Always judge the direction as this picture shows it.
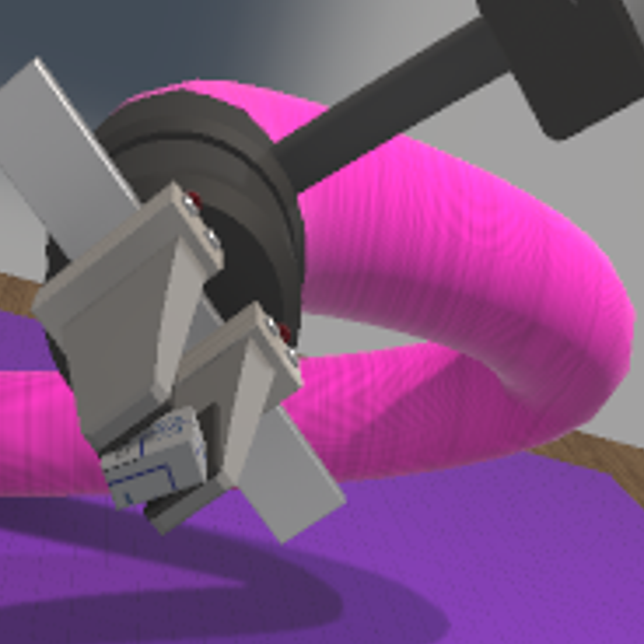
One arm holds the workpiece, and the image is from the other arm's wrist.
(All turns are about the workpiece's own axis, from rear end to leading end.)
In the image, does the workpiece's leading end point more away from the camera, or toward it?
Toward

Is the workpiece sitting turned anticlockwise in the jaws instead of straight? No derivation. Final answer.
No
